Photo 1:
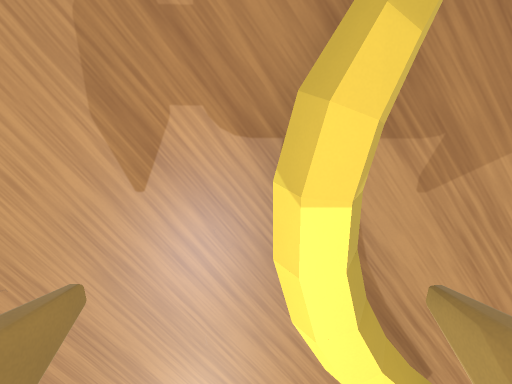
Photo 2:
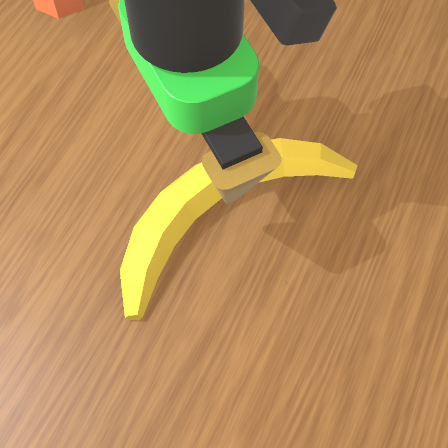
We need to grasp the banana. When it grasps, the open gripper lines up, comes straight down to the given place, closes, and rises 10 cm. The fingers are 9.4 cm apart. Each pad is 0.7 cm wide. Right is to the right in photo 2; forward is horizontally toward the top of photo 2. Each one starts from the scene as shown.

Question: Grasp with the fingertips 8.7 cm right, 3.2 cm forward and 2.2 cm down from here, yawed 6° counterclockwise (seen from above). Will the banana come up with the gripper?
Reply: No

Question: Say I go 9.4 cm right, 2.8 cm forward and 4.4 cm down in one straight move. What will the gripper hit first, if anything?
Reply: The table

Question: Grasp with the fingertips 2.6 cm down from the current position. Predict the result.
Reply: It's held firmly, and lifts cleanly.

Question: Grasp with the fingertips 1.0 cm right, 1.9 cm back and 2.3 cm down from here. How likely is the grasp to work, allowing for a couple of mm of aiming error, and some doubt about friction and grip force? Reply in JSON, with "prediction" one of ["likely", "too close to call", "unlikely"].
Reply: {"prediction": "too close to call"}

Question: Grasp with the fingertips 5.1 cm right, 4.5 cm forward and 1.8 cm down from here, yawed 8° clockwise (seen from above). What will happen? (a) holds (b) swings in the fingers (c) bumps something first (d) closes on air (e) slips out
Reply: c
